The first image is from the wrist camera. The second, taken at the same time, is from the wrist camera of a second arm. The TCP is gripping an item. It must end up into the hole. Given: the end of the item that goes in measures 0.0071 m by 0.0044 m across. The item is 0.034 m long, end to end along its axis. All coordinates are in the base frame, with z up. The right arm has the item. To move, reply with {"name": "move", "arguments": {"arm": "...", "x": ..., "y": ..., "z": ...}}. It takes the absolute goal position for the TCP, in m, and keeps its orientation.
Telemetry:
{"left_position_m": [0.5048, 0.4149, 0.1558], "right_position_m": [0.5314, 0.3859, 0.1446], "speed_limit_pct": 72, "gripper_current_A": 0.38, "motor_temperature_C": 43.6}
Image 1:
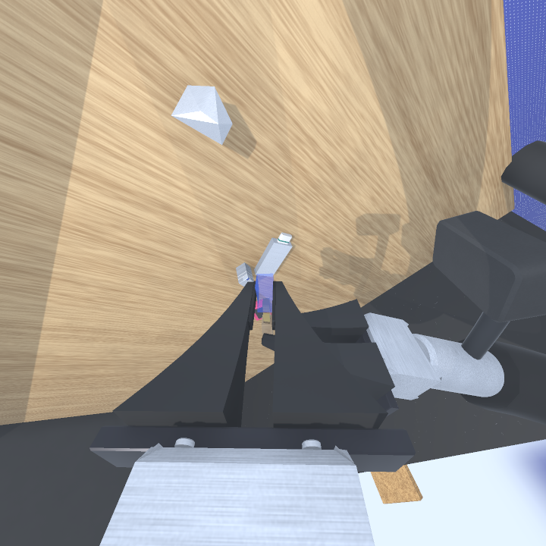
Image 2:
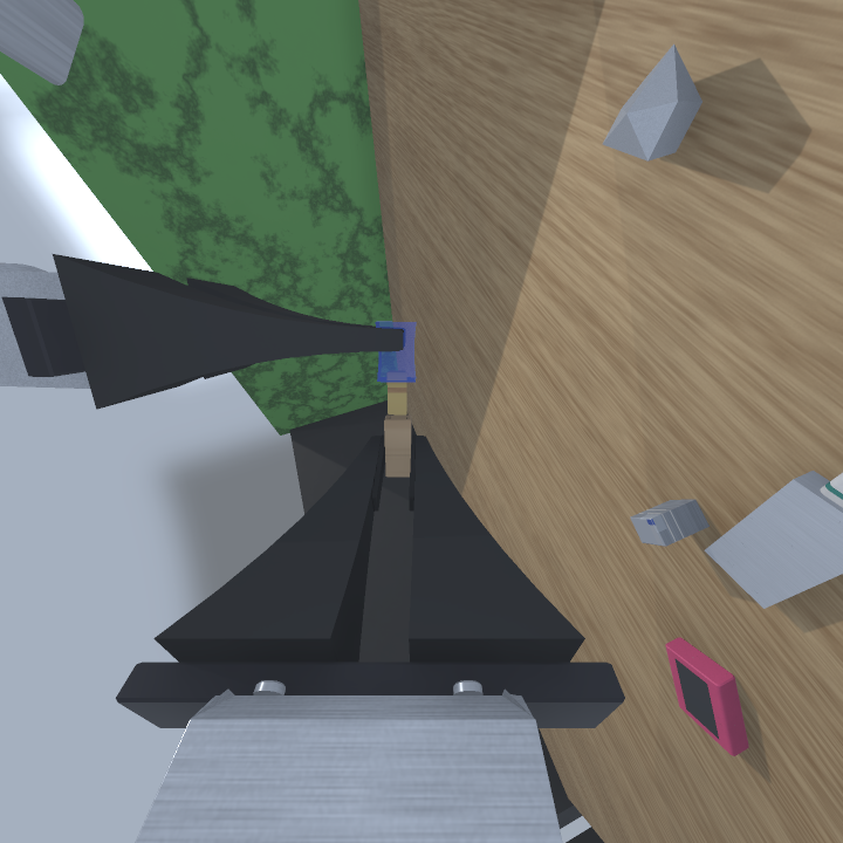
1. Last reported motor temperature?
43.6 C

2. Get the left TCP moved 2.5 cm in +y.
{"name": "move", "arguments": {"arm": "left", "x": 0.5048, "y": 0.4399, "z": 0.1558}}
